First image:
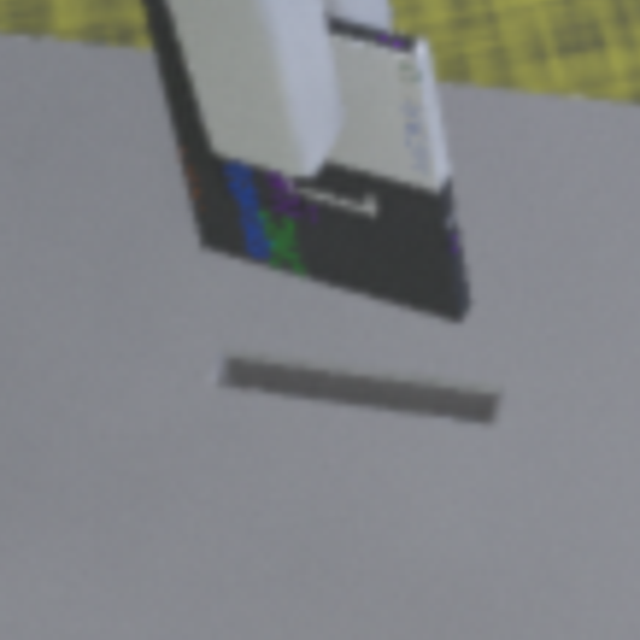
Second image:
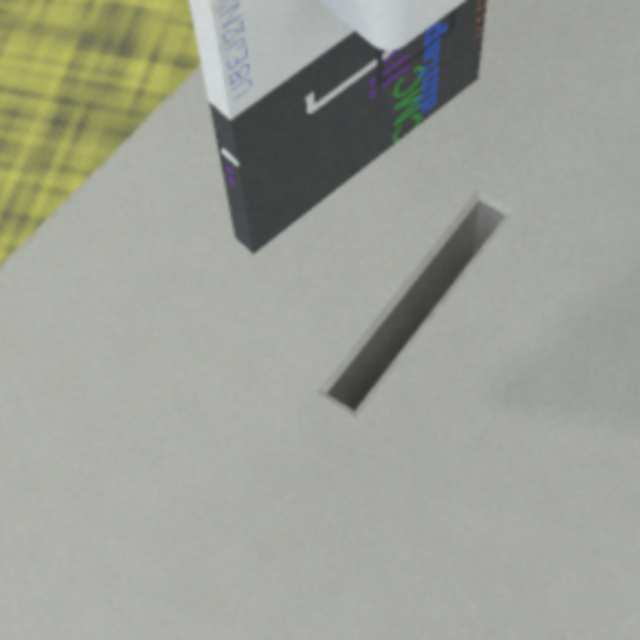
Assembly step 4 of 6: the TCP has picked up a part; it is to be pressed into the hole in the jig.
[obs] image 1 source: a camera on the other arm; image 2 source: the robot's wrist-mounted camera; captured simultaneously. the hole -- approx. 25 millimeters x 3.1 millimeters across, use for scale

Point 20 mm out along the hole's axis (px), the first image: (328, 239)
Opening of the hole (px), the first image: (355, 385)
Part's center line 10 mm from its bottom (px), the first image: (318, 198)
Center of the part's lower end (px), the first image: (334, 277)
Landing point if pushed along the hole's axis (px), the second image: (365, 285)
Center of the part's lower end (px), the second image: (361, 156)
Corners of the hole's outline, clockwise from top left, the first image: (225, 353), (497, 390), (490, 419), (215, 381)
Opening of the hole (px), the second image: (420, 297)

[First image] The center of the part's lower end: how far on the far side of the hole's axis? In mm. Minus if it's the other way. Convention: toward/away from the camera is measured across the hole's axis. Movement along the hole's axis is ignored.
-5
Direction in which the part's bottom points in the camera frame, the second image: [-0.04, 0.51, 0.86]

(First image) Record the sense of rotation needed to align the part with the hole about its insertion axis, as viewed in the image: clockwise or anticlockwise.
anticlockwise

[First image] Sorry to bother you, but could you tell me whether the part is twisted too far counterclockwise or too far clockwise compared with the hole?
Clockwise
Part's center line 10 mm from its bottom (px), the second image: (360, 74)
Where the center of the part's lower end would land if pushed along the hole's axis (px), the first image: (363, 434)

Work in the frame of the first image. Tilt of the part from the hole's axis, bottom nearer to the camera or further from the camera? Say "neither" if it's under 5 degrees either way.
neither

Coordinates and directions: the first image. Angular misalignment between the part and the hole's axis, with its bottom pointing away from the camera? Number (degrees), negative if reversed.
0
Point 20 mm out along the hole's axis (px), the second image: (426, 178)
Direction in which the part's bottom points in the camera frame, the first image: [0.14, 0.78, 0.61]

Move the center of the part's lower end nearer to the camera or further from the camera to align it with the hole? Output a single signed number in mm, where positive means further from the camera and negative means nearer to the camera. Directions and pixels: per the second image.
-1

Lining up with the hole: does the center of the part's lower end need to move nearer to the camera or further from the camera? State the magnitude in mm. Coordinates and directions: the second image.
Nearer, 1 mm
